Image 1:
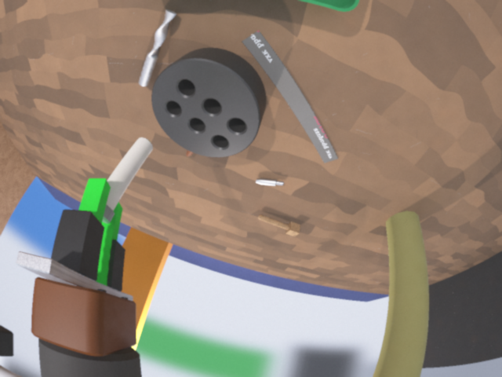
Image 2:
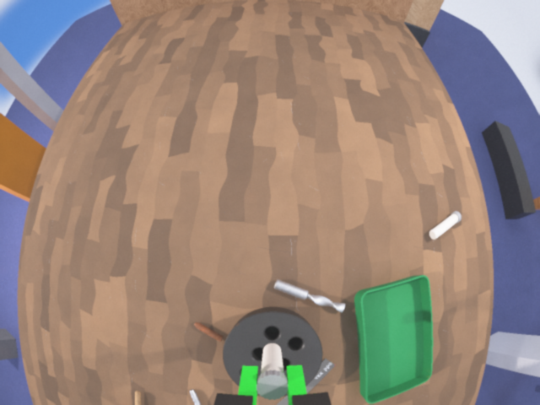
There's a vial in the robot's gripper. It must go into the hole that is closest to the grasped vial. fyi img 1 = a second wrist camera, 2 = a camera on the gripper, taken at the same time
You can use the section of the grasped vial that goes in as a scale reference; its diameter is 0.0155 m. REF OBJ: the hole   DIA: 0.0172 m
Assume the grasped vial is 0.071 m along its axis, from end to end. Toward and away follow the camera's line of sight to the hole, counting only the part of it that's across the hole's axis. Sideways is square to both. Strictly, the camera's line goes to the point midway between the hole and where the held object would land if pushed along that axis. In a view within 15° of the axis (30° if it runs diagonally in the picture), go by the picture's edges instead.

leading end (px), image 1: (145, 143)
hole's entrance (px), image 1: (172, 109)
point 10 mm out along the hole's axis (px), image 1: (168, 114)
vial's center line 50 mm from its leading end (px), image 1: (112, 191)
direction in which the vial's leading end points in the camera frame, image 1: [0.22, -0.77, 0.60]
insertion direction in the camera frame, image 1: [0.22, -0.77, 0.60]
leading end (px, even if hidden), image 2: (272, 350)
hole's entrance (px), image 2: (272, 333)
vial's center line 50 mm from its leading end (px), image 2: (272, 373)
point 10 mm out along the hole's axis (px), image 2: (272, 336)
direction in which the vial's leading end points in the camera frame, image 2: [0.02, 0.31, 0.95]
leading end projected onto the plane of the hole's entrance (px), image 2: (272, 334)
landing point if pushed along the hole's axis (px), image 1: (174, 109)
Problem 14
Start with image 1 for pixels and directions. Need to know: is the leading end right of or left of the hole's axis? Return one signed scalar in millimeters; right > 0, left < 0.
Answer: 1.1
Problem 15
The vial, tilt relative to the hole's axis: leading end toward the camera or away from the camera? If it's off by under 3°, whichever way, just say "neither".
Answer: neither
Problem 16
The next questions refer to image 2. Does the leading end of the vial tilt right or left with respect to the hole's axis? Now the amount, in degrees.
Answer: 0°
